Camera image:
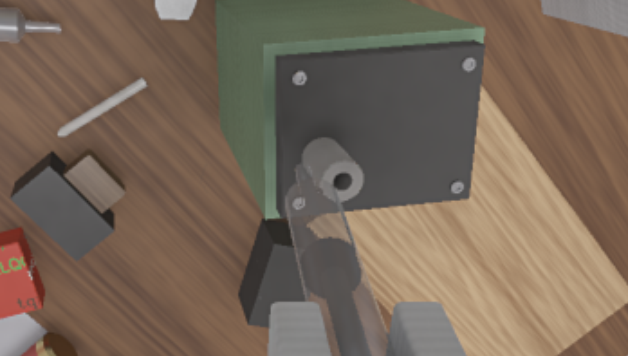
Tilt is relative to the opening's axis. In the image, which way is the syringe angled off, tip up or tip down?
Tip up
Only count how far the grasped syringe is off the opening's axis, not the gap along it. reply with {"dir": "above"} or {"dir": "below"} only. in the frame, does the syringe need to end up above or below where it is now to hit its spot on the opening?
{"dir": "below"}
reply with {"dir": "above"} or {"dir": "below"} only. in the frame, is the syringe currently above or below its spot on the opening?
{"dir": "above"}
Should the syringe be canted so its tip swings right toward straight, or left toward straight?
Left
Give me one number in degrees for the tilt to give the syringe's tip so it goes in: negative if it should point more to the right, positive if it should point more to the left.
+7.2°
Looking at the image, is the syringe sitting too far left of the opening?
Yes
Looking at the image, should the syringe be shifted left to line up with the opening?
No
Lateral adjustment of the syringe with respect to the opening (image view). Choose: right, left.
Right
